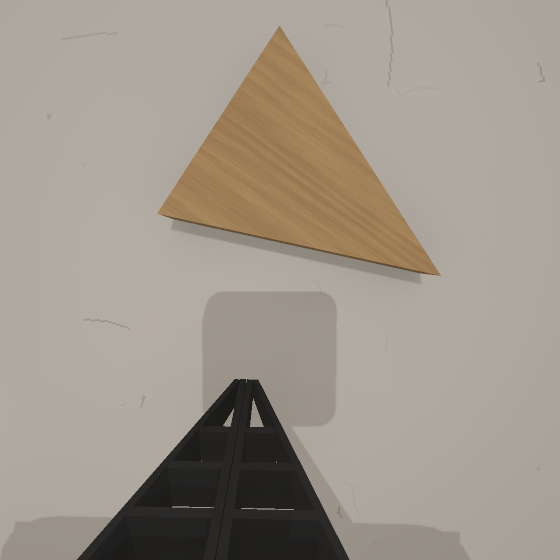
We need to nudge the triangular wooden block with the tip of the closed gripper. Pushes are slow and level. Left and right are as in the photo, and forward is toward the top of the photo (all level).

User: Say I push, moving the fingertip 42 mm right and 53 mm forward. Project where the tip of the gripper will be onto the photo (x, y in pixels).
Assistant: [388, 212]

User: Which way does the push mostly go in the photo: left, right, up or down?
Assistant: up

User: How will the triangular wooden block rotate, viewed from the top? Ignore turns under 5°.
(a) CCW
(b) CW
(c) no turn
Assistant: a
